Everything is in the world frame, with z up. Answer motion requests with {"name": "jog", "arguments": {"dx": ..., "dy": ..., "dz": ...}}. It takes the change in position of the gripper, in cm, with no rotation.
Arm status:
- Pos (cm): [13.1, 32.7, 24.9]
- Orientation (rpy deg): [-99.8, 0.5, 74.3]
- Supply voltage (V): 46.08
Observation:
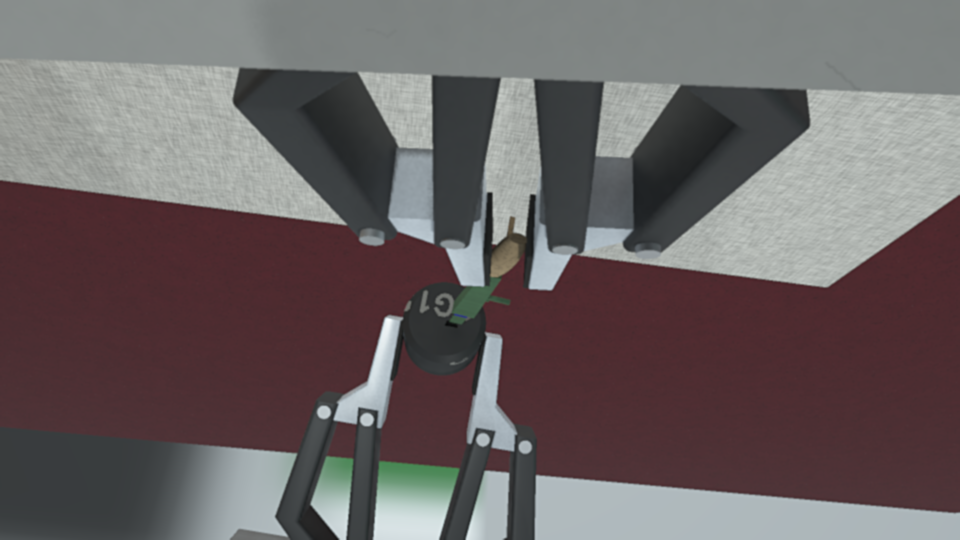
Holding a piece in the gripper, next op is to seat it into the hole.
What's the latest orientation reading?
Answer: [-99.8, 0.5, 74.3]
